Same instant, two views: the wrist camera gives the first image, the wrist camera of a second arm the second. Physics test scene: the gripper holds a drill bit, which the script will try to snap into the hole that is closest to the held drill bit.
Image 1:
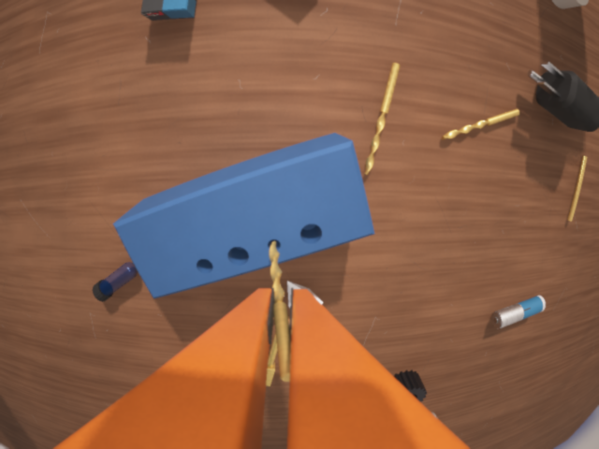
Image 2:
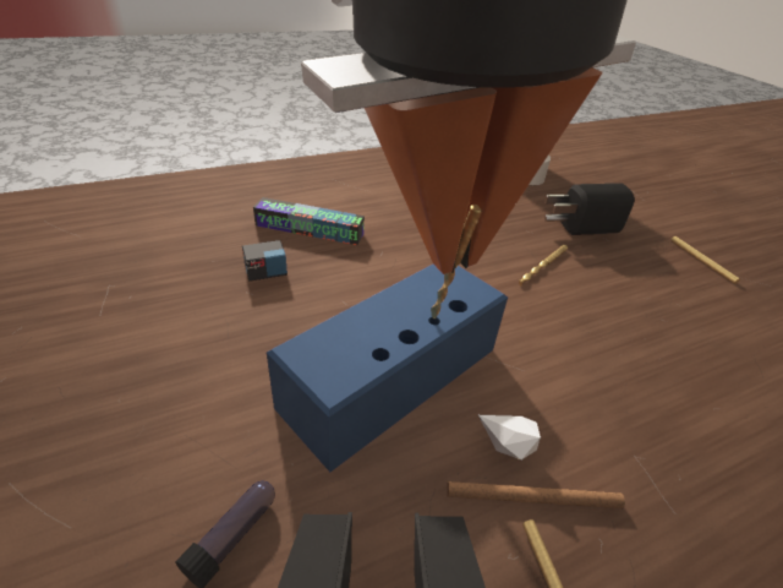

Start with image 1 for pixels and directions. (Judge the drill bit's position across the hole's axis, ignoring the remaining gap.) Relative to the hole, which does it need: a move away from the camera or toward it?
away

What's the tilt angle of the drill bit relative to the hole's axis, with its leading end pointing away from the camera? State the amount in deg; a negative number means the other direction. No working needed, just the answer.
-10

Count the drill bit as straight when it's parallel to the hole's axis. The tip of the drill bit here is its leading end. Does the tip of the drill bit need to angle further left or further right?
Further right

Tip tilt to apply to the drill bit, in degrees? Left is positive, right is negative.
-4°

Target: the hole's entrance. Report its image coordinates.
[274, 245]

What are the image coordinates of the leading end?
[273, 245]

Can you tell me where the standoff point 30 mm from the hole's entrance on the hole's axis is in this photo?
[274, 286]

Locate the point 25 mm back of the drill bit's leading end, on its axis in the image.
[278, 289]

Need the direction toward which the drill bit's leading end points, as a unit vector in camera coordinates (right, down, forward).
[-0.13, -0.53, 0.84]

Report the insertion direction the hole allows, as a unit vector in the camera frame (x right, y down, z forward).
[-0.07, -0.37, 0.93]

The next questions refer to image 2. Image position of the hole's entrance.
[434, 320]

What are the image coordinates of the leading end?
[433, 315]

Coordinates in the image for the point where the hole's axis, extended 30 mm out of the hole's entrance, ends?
[443, 264]

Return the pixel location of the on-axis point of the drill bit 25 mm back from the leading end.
[449, 274]

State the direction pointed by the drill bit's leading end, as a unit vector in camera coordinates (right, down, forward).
[-0.20, 0.66, 0.72]

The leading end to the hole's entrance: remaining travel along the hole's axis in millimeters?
2.4 mm

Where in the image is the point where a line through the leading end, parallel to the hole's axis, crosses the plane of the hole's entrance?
[432, 319]

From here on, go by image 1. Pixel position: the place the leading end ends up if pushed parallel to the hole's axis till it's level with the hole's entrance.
[273, 242]
